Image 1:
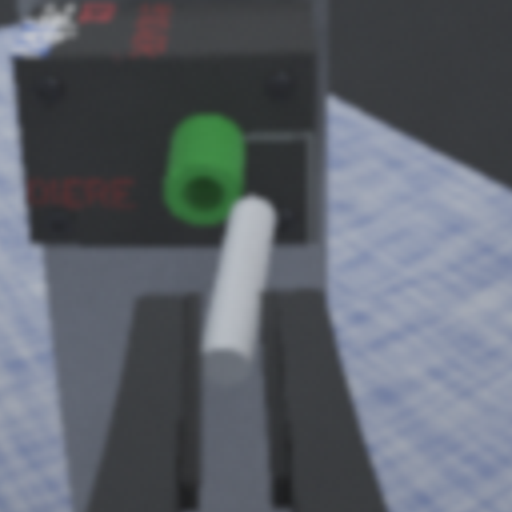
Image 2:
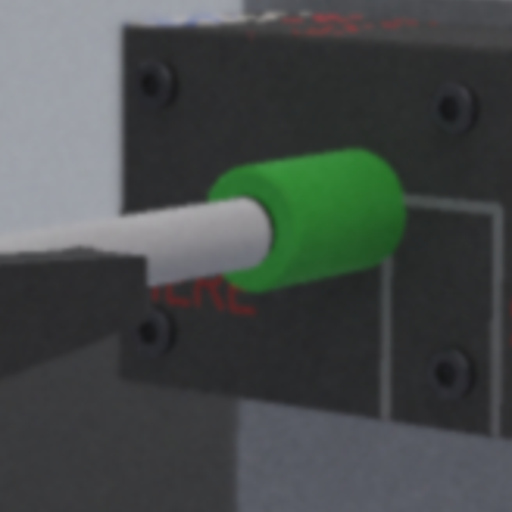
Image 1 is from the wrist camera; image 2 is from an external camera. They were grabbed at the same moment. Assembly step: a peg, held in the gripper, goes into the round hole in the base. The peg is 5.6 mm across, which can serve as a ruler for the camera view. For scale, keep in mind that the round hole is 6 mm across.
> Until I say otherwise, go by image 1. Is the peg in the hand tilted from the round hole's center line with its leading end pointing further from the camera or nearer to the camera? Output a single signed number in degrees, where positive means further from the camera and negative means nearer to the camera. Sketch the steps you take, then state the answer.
If it were straight, the peg would be seen about 31° from end-on
It's seen about 32° from end-on
Its tail end leans 32 - 31 = 1° further from the camera, so its leading end points nearer to the camera
Answer: -1
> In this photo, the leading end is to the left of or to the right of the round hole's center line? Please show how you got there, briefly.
Leading end at (252, 216), round hole at (203, 194)
Gap along the axis ≈ 8.5 mm
Pushed straight in, it lands at (253, 185)
Its miss has a component of 49.0 px to the right
Scale that way ≈ 7.27 px/mm
Offset = 49.0 / 7.27 = 6.7 mm
Answer: Right
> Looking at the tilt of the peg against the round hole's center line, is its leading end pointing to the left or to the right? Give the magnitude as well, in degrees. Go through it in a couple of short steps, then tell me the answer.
Leading end at (252, 216)
30 mm back along its center line: (226, 353)
If it were straight, that would be at (250, 352)
The difference has a component of 23.9 px to the left
At about 9.23 px/mm, that's 23.9 / 9.23 = 2.6 mm
Its tail end leans asin(2.6 / 30) = 5° that way, so its leading end points to the right
Answer: Right, 5 degrees
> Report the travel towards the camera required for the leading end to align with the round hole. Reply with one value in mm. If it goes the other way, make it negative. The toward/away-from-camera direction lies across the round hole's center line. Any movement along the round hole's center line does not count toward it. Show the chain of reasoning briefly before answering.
Image 1: leading end at (252, 216), round hole at (203, 194)
Image 2: leading end at (245, 233), round hole at (248, 229)
Let g be the gap along the axis, d the offset away from image 1's camera, and s the offset to the right in image 1
s ≈ 6.7 mm
In image 1 it looks 2.5 mm out along the axis: 0.51 g + 0.86 d - 0.03 s = 2.5
In image 2 it looks 0.2 mm across the axis (down is positive): 0.96 d + 0.3 s = 0.2
Solving: g = 8.5 mm, d = -1.9 mm
Answer: -1.9
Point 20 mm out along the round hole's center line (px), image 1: (196, 273)
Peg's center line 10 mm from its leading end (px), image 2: (151, 248)
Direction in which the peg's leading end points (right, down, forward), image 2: [0.56, -0.02, 0.83]
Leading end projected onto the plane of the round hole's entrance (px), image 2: (312, 220)
